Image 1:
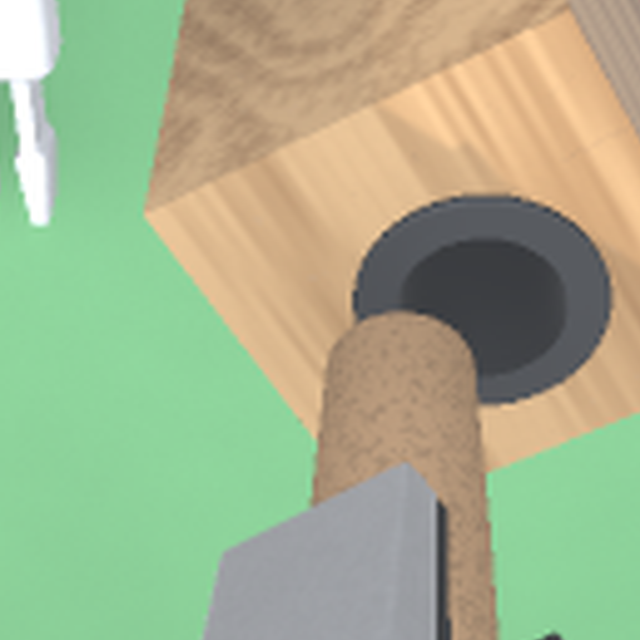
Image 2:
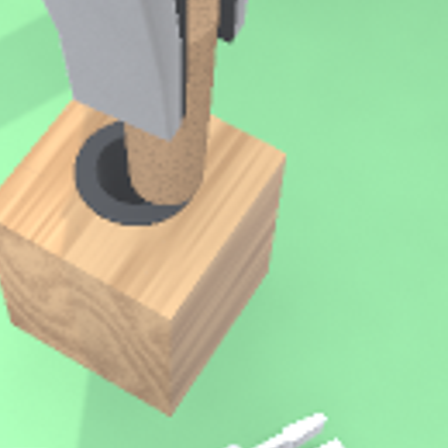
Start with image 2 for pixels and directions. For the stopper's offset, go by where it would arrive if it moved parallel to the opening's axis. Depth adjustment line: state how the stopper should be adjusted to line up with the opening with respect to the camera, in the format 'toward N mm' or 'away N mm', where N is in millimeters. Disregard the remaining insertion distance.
away 5.6 mm

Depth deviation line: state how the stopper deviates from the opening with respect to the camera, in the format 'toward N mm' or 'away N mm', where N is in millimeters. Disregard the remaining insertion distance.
toward 5.6 mm

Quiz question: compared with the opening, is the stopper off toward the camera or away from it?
Toward it

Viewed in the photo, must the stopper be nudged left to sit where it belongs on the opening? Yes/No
Yes
